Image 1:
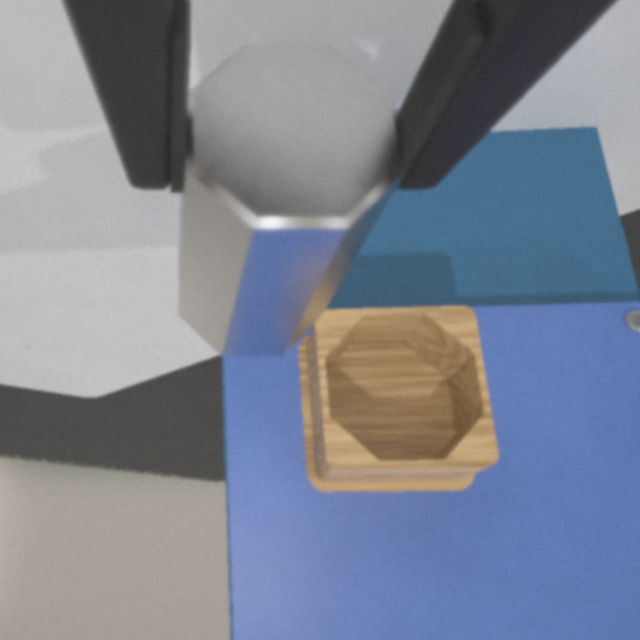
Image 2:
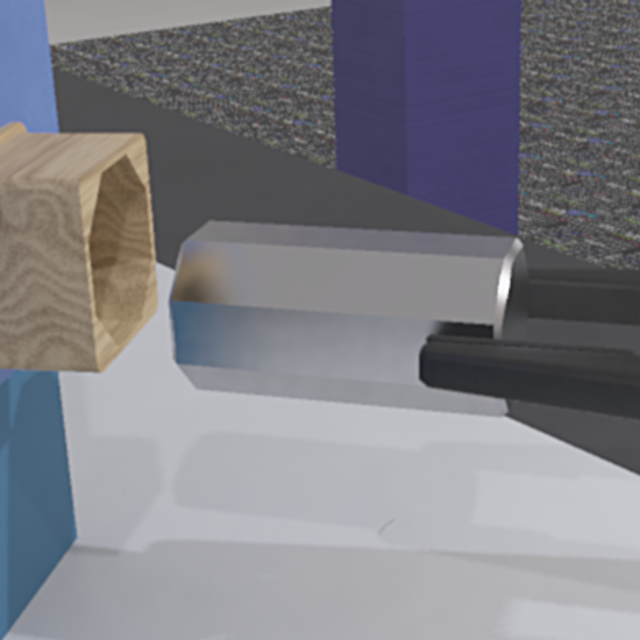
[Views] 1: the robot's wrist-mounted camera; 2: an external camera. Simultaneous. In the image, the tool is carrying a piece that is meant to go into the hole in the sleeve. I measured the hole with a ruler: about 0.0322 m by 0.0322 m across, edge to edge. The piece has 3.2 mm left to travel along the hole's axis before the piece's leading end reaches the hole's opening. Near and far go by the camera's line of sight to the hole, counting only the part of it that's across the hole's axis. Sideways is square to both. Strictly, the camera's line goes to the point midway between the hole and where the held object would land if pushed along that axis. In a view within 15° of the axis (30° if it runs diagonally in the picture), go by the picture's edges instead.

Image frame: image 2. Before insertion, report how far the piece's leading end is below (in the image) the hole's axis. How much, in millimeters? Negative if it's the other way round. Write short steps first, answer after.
Leading end at [197, 305], hole at [122, 250]
Gap along the axis ≈ 3.2 mm
Pushed straight in, it lands at [182, 304]
Its miss has a component of 52.1 px toward the bottom of the picture
Scale that way ≈ 5.21 px/mm
Offset = 52.1 / 5.21 = 10.0 mm
Final answer: 10.0
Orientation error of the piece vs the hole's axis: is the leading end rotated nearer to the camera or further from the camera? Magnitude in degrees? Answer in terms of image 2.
Further, 5°
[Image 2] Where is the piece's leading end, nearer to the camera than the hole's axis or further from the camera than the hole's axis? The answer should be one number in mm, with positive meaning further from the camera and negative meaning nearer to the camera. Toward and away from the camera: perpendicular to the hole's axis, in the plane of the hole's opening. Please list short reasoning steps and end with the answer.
Image 2: leading end at [197, 305], hole at [122, 250]
Image 1: leading end at [248, 289], hole at [402, 384]
Let g be the gap along the axis, d the offset away from image 2's camera, and s the offset downward in image 2
s ≈ 10.0 mm
In image 2 it looks 15.5 mm out along the axis: 0.94 g + 0.33 d - 0.01 s = 15.5
In image 1 it looks -38.6 mm across the axis (right is positive): -0.92 d - 0.4 s = -38.6
Solving: g = 3.4 mm, d = 37.6 mm
Final answer: 37.6
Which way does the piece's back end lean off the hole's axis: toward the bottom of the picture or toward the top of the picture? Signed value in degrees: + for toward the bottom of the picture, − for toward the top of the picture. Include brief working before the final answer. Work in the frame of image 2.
Leading end at [197, 305]
50 mm back along its center line: [437, 322]
If it were straight, that would be at [441, 313]
The difference has a component of 9.1 px toward the bottom of the picture
At about 5.11 px/mm, that's 9.1 / 5.11 = 1.8 mm
Its back end leans asin(1.8 / 50) = 2° that way, so its leading end points toward the top of the picture
Final answer: 2
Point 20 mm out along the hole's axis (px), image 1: [423, 359]
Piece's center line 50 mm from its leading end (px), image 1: [279, 179]
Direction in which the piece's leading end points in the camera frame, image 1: [0.00, 0.38, 0.92]
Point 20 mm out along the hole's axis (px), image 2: [229, 253]
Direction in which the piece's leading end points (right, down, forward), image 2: [-0.95, -0.09, 0.30]
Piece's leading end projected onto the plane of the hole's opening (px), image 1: [247, 294]
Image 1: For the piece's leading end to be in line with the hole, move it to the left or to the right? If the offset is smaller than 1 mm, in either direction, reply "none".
Right
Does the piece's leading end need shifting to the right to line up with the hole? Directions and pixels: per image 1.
Yes
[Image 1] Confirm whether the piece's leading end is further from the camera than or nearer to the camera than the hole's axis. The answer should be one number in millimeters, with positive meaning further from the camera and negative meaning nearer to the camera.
7.9
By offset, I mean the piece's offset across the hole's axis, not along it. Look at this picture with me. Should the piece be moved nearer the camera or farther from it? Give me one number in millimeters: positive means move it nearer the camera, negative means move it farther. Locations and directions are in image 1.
+7.9 mm
